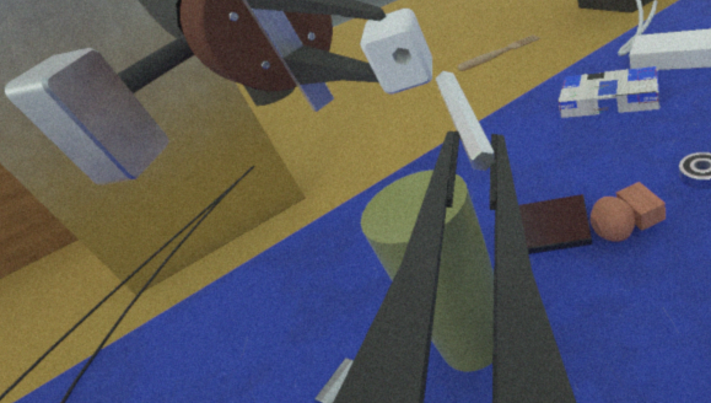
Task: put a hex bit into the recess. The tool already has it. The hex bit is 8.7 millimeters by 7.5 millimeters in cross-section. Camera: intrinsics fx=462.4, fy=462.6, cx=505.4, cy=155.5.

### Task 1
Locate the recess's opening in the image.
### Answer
(402, 56)
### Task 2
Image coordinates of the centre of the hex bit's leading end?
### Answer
(445, 79)
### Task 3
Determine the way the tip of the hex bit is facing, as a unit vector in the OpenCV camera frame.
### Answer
[-0.30, -0.55, 0.78]
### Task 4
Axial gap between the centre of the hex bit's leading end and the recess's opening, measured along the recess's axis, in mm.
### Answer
25.6 mm
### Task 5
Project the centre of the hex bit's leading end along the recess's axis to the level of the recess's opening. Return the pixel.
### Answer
(443, 53)
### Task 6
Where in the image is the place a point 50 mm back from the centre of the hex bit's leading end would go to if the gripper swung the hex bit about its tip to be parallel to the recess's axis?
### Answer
(449, 151)
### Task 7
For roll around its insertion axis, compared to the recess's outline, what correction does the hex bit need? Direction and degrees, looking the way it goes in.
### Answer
Counterclockwise 7°
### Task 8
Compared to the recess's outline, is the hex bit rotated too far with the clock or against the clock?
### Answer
with
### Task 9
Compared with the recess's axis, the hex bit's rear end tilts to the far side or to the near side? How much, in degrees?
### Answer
near side, 4°
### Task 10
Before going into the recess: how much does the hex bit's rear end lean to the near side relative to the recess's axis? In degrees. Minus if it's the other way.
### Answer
4
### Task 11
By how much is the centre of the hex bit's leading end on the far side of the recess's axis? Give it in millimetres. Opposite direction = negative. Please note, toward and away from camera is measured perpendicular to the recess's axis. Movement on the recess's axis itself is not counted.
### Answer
-2.7
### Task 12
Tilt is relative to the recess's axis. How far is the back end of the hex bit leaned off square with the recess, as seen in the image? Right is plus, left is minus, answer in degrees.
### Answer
10°
